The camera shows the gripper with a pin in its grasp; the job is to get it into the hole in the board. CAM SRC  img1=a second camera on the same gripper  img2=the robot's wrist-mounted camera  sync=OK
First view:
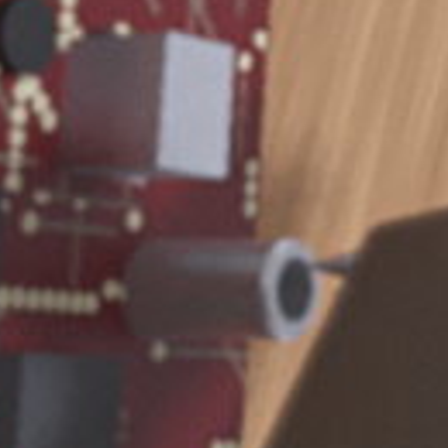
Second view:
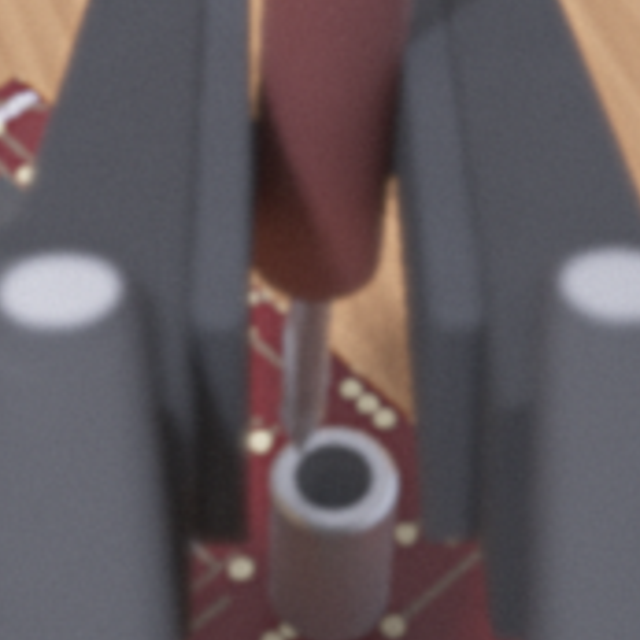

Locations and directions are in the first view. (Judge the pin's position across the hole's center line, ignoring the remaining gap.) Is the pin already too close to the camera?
Yes
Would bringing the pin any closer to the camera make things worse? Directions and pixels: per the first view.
Yes
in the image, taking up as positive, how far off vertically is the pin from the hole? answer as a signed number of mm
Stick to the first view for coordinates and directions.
+1.7 mm
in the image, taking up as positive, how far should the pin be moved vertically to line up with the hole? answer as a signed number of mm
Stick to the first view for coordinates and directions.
-1.7 mm
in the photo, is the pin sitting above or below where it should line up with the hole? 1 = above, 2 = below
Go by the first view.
1
